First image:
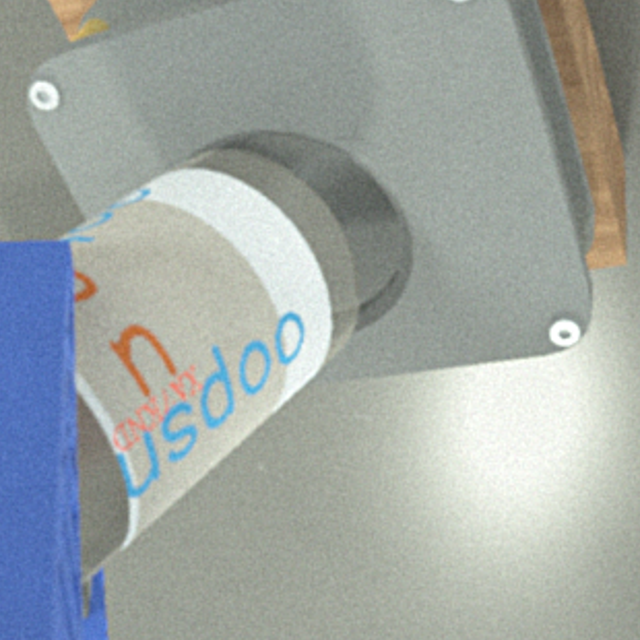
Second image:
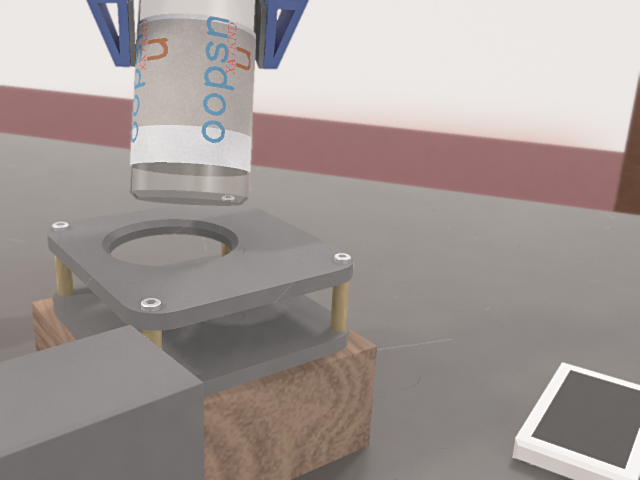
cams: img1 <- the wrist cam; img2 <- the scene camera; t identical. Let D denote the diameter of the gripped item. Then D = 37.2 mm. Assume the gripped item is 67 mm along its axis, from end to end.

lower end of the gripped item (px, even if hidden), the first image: (262, 257)
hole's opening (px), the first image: (285, 241)
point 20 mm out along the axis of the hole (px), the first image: (255, 318)
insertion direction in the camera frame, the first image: [0.28, -0.69, 0.67]
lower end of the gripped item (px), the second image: (189, 201)
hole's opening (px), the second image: (171, 240)
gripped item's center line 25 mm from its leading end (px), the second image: (193, 122)
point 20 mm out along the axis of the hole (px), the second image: (169, 180)
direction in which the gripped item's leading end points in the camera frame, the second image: [-0.04, 1.00, -0.02]
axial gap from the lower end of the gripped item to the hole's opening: 0.013 m
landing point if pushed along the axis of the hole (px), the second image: (190, 239)
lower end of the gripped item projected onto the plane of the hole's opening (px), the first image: (280, 211)

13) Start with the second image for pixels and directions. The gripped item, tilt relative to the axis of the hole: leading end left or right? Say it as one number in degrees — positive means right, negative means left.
-4

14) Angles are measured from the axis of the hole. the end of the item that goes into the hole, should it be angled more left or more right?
right

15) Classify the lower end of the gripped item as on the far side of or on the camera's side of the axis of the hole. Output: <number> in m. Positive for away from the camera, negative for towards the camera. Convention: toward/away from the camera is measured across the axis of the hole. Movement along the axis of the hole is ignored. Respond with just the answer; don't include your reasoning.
0.001

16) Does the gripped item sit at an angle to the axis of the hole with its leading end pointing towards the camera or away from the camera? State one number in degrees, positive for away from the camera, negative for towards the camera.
-21

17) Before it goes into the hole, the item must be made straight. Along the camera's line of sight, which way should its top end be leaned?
Toward the camera

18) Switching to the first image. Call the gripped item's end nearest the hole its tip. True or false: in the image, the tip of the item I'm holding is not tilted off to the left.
True
